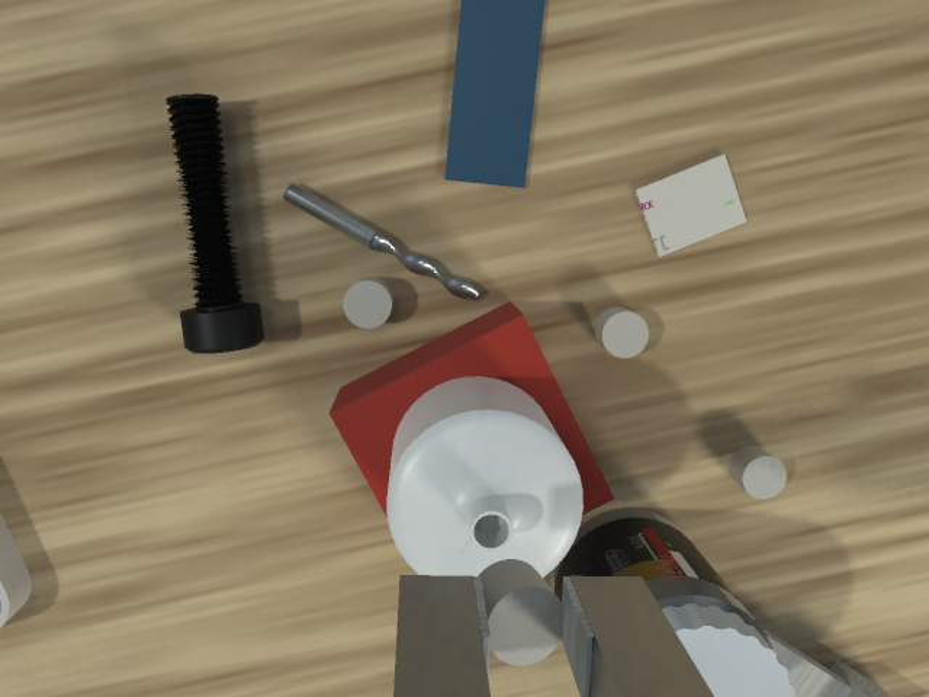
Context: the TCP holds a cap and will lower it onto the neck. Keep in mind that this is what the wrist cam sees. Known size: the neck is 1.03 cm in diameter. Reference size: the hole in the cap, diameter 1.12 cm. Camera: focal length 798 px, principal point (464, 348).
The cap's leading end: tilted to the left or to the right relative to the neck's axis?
left

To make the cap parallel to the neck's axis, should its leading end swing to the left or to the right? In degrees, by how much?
11.2 degrees right

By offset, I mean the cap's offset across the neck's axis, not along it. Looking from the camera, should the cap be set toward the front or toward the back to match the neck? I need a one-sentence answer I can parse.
It should be set toward the front.

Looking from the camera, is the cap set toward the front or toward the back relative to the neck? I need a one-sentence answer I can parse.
It is set toward the back.
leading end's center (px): (506, 595)
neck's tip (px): (491, 531)
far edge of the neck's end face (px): (495, 551)
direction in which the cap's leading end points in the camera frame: [-0.25, -0.16, 0.95]
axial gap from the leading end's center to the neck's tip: 29 mm
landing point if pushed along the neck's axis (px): (492, 535)
